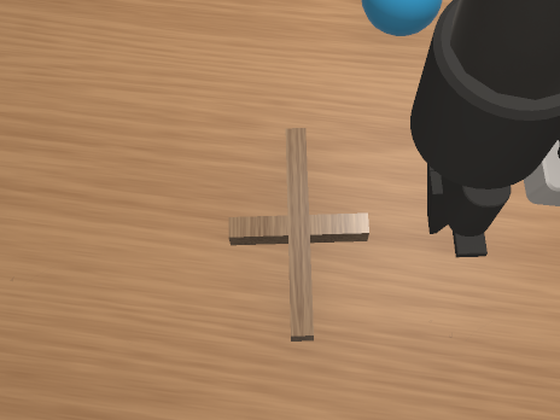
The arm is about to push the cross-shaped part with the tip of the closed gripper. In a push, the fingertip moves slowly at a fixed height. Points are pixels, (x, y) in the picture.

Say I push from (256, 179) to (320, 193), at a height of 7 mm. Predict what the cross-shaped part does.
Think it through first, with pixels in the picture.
In the picture, it goes mostly right.
The center of mass is at (298, 229).
The push's line passes above the center of mass.
Pushing right, above the center of mass, turns it clockwise.
Answer: It slides, and turns clockwise by about 20° (seen from above).
